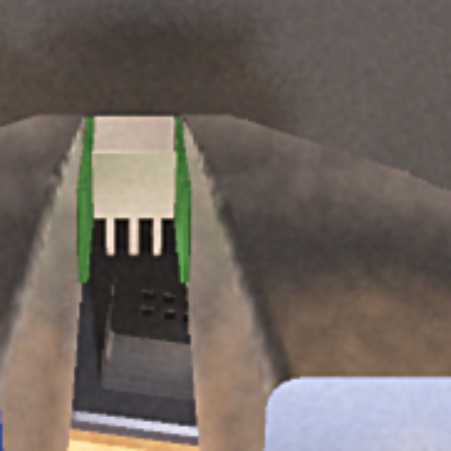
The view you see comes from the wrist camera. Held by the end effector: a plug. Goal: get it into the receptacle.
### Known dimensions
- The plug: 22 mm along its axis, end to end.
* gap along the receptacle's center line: 12.9 mm
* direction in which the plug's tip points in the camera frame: [0.00, 0.77, 0.64]
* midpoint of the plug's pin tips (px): (133, 243)
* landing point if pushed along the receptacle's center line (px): (122, 301)
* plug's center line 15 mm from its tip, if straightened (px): (148, 168)
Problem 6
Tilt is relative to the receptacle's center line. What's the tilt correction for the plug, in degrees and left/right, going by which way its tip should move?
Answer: 7° left
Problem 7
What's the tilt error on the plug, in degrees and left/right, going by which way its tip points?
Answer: 7° right
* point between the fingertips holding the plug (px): (133, 157)
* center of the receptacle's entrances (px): (169, 306)
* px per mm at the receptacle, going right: 6.2
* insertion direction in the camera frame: [-0.14, 0.79, 0.60]
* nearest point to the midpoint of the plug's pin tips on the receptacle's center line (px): (182, 249)
